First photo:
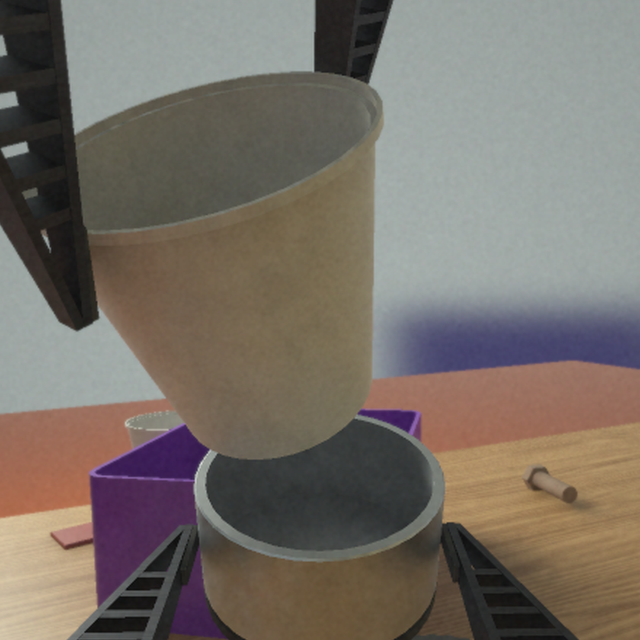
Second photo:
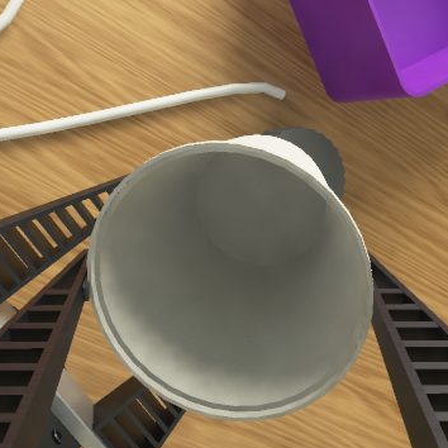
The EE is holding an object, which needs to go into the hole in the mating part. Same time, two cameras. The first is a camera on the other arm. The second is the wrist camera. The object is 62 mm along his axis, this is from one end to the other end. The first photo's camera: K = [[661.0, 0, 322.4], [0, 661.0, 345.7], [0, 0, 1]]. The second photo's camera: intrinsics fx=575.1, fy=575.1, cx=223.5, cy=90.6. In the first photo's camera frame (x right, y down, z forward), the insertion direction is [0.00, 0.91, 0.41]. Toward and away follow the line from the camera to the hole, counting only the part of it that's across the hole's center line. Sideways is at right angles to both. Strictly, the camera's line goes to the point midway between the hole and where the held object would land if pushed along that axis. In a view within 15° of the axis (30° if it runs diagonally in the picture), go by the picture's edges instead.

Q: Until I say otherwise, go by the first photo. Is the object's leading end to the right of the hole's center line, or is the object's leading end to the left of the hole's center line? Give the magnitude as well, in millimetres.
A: 9 mm left
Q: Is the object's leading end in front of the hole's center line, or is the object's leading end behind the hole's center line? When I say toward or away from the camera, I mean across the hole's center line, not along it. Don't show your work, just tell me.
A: behind
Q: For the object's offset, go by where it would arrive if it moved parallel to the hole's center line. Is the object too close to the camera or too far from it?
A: Too far
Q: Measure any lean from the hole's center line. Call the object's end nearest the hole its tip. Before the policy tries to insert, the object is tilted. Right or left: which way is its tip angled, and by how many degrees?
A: Right, 11 degrees
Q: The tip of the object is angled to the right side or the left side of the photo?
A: It is angled to the right side.
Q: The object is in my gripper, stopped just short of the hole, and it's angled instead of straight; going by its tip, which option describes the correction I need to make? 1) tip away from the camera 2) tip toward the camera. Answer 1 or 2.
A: 2
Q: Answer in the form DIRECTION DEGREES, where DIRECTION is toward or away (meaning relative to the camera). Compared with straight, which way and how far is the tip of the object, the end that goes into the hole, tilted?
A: away 14
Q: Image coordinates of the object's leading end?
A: [277, 386]
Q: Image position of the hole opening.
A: [319, 472]
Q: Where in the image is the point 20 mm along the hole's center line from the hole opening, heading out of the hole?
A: [319, 394]
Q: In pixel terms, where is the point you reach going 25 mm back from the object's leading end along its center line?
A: [250, 301]
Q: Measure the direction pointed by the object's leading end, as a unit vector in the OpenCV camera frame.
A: [0.19, 0.77, 0.61]
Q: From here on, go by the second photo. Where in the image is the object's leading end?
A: [260, 201]
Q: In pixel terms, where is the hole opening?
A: [233, 235]
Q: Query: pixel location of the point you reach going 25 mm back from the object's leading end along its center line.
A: [248, 228]
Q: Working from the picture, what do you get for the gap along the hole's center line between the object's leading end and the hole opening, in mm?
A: 14
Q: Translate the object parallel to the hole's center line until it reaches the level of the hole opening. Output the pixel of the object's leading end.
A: [253, 189]
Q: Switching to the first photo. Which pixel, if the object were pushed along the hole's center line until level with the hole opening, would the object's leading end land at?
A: [279, 436]
